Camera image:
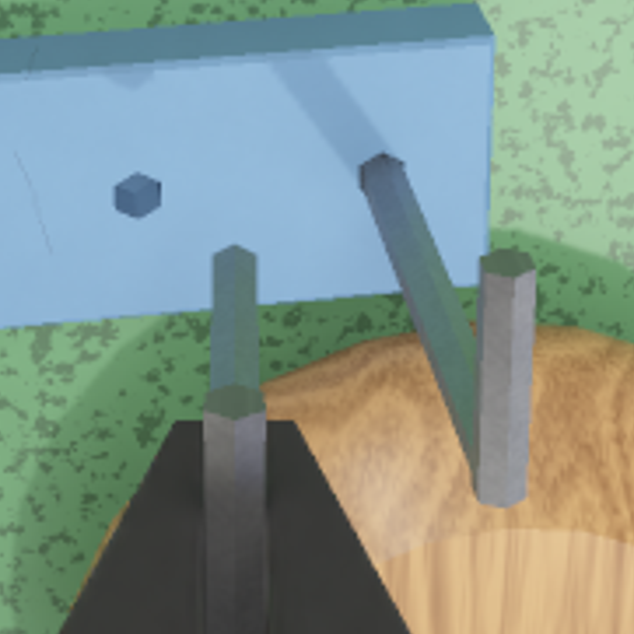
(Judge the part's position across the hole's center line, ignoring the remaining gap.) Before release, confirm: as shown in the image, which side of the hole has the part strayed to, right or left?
Right

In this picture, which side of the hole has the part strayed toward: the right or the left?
It has strayed toward the right.

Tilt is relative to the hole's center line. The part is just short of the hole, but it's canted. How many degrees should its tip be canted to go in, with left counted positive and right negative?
+7°

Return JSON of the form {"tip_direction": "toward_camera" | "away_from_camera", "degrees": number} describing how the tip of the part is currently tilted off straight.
{"tip_direction": "away_from_camera", "degrees": 4}

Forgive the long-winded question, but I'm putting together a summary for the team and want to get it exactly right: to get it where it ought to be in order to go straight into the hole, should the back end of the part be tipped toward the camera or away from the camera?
Away

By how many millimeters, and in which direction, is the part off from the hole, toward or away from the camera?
2 mm toward the camera
